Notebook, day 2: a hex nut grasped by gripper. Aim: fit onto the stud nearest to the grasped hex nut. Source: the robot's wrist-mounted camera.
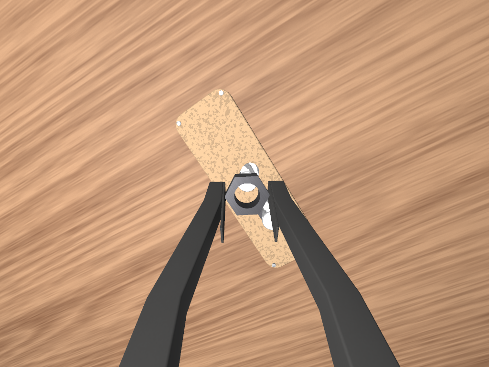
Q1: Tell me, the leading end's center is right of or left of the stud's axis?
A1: Right
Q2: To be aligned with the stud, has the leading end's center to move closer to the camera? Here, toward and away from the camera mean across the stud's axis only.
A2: Yes
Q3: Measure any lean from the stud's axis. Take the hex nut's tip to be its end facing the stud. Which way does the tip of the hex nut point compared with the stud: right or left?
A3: Left
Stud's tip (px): (246,181)
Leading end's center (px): (246,191)
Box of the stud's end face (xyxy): [237, 172, 256, 191]
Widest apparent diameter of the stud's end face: 20 px
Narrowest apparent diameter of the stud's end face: 19 px
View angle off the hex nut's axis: 13 degrees
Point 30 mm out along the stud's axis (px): (243,193)
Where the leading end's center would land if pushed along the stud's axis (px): (247,188)
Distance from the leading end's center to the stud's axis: 4.8 mm
